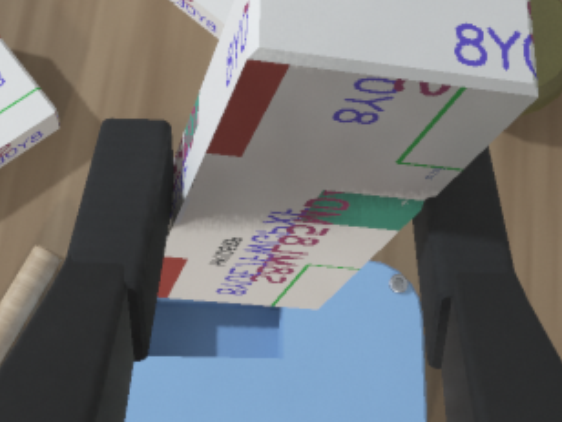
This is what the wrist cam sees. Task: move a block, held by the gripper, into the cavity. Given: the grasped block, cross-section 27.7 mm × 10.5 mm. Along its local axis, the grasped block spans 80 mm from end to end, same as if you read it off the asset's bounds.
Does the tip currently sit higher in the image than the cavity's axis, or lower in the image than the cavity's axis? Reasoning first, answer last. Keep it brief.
Tip at [231, 271], cavity at [213, 326]
Gap along the axis ≈ 64.5 mm
Pushed straight in, it lands at [216, 343]
Its miss has a component of 17.5 px toward the bottom of the picture
Scale that way ≈ 4.69 px/mm
Offset = 17.5 / 4.69 = 3.7 mm
So: lower

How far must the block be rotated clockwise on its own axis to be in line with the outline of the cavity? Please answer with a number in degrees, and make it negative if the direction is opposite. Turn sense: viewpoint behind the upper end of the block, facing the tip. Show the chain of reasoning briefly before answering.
Across its tip, its midline runs from [149, 264] to [311, 278]
Matched to the cavity, that would run from [149, 266] to [311, 276]
So it's rolled about 1° clockwise
So: -1

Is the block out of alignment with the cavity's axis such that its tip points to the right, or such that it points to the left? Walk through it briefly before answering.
Tip at [231, 271]
50 mm back along its center line: [313, 150]
If it were straight, that would be at [253, 167]
The difference has a component of 60.4 px to the right
At about 8.62 px/mm, that's 60.4 / 8.62 = 7.0 mm
Its upper end leans asin(7.0 / 50) = 8° that way, so its tip points to the left
So: left

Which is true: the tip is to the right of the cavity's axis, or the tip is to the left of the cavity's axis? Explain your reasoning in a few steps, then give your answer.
Tip at [231, 271], cavity at [213, 326]
Gap along the axis ≈ 64.5 mm
Pushed straight in, it lands at [216, 343]
Its miss has a component of 4.1 px to the right
Scale that way ≈ 4.69 px/mm
Offset = 4.1 / 4.69 = 0.9 mm
So: right
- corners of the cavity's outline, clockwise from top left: [143, 294], [283, 297], [283, 358], [140, 355]
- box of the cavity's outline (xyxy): [140, 294, 283, 358]
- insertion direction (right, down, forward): [-0.11, 0.36, 0.93]
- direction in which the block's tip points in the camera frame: [-0.25, 0.40, 0.88]
